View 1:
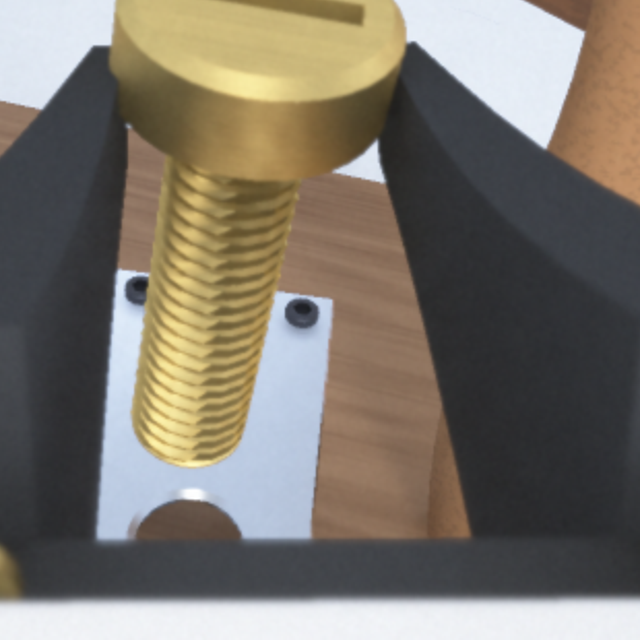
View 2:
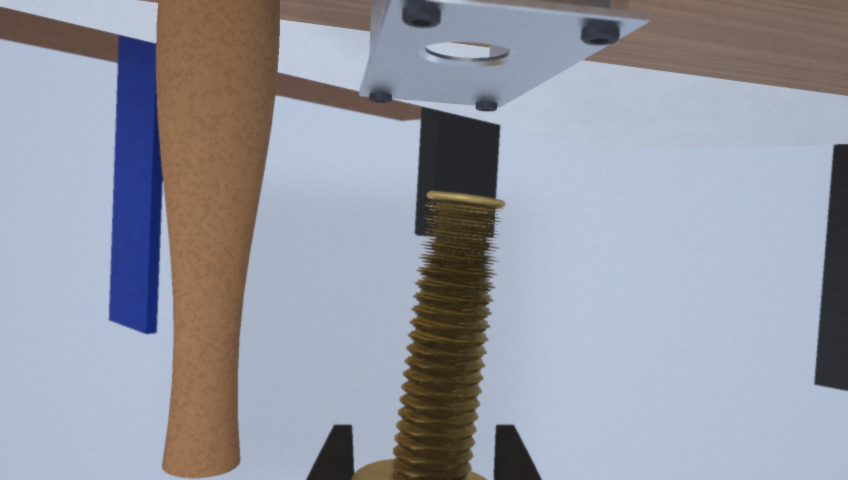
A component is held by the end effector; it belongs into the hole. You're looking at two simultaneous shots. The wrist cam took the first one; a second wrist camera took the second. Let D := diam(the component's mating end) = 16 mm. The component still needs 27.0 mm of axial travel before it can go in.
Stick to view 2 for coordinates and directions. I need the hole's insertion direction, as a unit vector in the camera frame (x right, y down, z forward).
[0.06, -1.00, -0.04]
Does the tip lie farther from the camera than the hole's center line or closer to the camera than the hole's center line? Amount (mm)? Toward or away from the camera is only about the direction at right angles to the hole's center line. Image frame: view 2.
0.4 mm farther
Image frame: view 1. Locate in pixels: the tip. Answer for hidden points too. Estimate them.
x=187, y=423
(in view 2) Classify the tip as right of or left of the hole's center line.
Right
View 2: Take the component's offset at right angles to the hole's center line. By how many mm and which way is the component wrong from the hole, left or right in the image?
1.4 mm right
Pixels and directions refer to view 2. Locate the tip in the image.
x=466, y=196
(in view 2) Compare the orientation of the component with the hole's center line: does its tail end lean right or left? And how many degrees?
4° left
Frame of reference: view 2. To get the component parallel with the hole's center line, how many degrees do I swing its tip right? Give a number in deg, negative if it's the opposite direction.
-4
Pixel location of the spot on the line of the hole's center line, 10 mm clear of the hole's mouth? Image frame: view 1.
x=192, y=501
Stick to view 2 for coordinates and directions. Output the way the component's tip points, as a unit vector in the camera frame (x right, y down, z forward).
[0.13, -0.99, -0.03]
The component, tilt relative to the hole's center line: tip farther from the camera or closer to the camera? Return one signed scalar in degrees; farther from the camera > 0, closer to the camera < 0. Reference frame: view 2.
+1
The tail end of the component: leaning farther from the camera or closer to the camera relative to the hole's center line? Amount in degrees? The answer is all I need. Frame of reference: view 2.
1° closer
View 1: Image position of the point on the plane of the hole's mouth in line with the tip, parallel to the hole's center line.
x=180, y=539
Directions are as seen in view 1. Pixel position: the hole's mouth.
x=189, y=541
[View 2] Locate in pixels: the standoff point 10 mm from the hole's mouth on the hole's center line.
x=464, y=107
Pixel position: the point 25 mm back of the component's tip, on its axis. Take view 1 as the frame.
x=210, y=296
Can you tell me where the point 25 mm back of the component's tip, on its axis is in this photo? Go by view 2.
x=449, y=323
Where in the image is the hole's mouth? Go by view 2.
x=467, y=55
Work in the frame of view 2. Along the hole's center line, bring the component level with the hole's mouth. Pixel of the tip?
x=474, y=56
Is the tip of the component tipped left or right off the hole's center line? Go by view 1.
Left
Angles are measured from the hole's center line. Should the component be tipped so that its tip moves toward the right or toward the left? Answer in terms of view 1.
Its tip should move toward the right.
